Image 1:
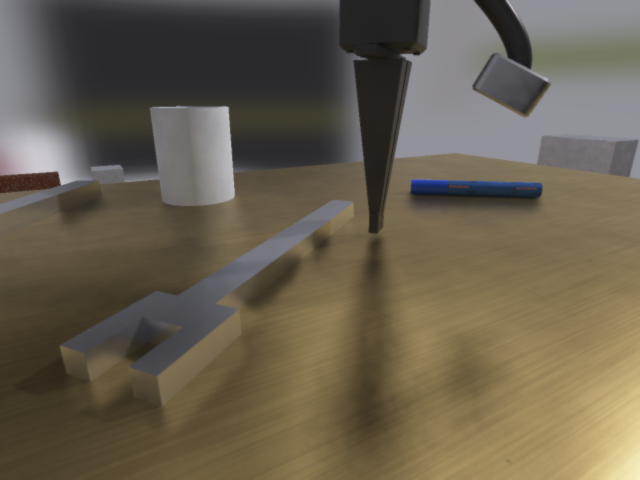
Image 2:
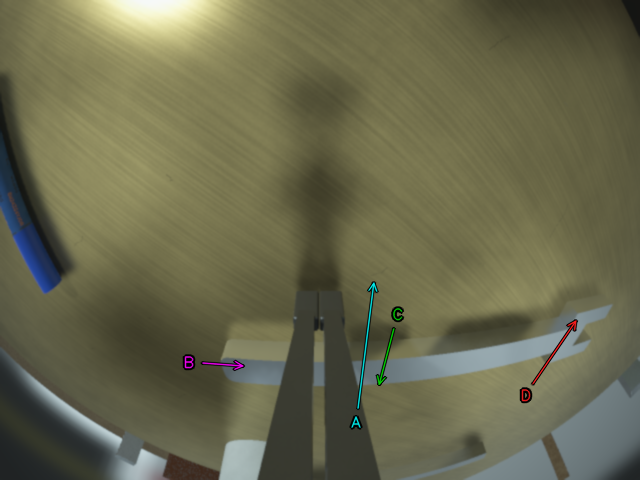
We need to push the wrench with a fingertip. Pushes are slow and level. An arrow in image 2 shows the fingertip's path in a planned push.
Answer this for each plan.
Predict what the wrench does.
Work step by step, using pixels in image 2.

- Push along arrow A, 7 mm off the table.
Center of mass: (480, 351)
Path: (357, 408) to (373, 283)
Looking along the push, its line passes 71 mm left of the center of mass.
Pushing on the left turns it clockwise.
Answer: It slides, and turns clockwise by about 25° (seen from above).
